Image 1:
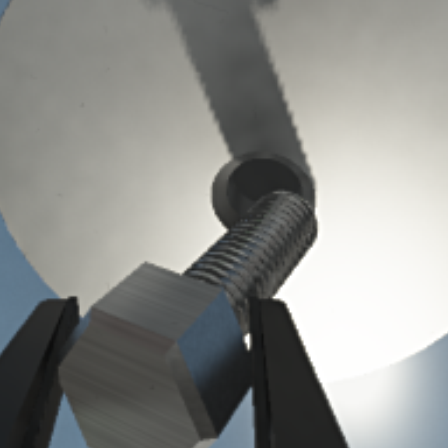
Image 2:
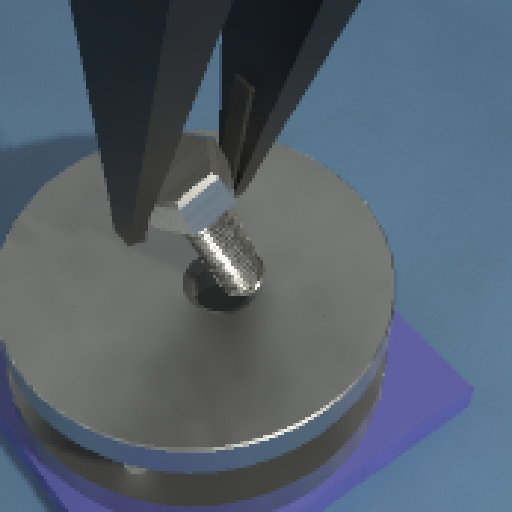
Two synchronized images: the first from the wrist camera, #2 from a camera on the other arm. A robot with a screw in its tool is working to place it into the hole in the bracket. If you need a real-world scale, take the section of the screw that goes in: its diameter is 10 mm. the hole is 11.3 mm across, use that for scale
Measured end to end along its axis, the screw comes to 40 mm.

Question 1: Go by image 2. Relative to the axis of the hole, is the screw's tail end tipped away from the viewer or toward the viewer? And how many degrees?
7° toward
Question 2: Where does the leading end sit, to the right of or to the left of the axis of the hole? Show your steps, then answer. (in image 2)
Leading end at (242, 275), hole at (221, 282)
Gap along the axis ≈ 1.6 mm
Pushed straight in, it lands at (242, 280)
Its miss has a component of 21.7 px to the right
Scale that way ≈ 5.01 px/mm
Offset = 21.7 / 5.01 = 4.3 mm
Answer: Right
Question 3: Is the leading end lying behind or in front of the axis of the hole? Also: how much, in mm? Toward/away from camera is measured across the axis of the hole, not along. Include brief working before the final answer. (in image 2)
Image 2: leading end at (242, 275), hole at (221, 282)
Image 1: leading end at (287, 221), hole at (262, 199)
Let g be the gap along the axis, d the offset away from image 2's camera, and s the offset to the right in image 2
s ≈ 4.3 mm
In image 2 it looks 1.2 mm out along the axis: 0.6 g + 0.8 d - 0.01 s = 1.2
In image 1 it looks 2.4 mm out along the axis: 0.52 g - 0.74 d + 0.43 s = 2.4
Solving: g = 1.6 mm, d = 0.4 mm
Answer: 0.4 mm behind
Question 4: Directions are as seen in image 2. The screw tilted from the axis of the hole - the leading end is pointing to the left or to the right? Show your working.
Leading end at (242, 275)
30 mm back along its center line: (191, 195)
If it were straight, that would be at (243, 175)
The difference has a component of 51.6 px to the left
At about 5.51 px/mm, that's 51.6 / 5.51 = 9.4 mm
Its tail end leans asin(9.4 / 30) = 18° that way, so its leading end points to the right
Answer: Right
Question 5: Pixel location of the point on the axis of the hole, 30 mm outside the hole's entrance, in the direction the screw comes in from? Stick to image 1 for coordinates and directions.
(236, 352)
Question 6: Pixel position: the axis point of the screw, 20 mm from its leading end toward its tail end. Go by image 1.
(224, 292)
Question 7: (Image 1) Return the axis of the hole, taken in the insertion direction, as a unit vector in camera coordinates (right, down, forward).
[0.15, -0.34, 0.93]
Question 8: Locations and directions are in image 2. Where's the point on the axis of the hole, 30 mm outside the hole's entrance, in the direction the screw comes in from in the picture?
(219, 182)
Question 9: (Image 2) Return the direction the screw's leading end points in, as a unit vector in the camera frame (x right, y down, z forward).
[0.30, 0.54, 0.79]
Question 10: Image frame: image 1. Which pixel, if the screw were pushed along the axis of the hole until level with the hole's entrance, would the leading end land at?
(287, 215)
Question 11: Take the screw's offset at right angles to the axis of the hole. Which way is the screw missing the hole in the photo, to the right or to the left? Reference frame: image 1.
It's missing it to the right.
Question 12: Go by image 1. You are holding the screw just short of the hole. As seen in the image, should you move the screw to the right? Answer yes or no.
No
